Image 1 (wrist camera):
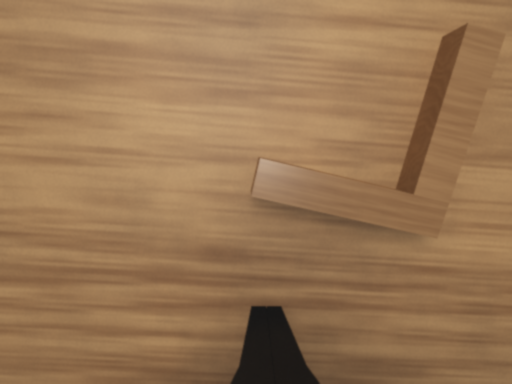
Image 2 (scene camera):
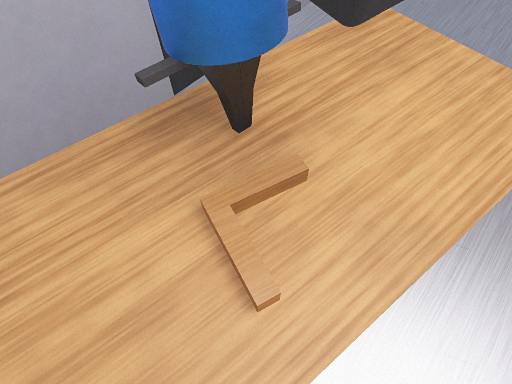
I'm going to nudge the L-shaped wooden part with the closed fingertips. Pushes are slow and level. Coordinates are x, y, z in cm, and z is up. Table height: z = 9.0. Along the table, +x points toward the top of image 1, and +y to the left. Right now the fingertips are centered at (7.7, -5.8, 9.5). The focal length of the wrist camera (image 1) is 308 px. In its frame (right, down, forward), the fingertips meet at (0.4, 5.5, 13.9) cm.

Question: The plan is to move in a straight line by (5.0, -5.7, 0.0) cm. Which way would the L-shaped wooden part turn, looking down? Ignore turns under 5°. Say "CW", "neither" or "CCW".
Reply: CCW
